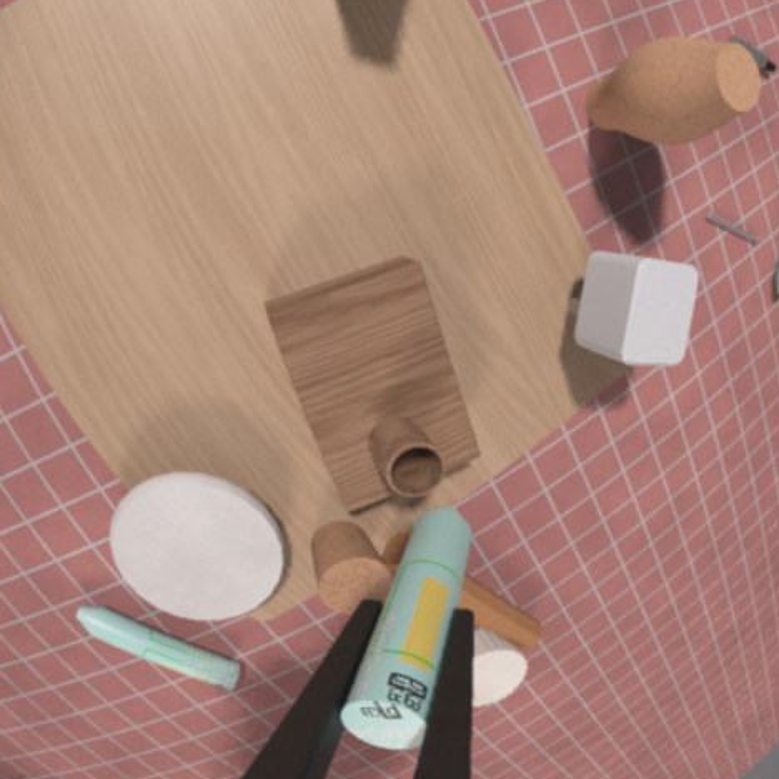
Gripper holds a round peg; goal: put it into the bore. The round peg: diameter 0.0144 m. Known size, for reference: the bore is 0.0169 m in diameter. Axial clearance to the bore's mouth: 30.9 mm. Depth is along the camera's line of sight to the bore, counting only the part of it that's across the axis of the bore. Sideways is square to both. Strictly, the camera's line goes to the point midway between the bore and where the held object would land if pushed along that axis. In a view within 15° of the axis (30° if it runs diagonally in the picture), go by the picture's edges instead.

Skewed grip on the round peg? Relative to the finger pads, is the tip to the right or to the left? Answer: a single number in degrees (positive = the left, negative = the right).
0
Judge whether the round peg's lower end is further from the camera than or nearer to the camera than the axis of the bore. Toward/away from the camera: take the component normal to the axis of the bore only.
Nearer
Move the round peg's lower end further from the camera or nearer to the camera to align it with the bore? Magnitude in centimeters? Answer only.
0.22 cm further
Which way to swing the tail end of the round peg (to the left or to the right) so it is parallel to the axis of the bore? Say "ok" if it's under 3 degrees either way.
Right
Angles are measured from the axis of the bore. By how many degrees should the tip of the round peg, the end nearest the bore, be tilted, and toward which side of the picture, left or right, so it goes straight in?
26° to the left
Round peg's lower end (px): (448,515)
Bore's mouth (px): (417,471)
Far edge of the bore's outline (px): (430,489)
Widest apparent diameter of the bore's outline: 54 px
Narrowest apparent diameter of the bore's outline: 46 px
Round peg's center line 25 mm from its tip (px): (431,572)
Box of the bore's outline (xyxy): [390, 446, 442, 494]
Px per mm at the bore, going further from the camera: 2.7
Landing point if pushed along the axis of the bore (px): (411,467)
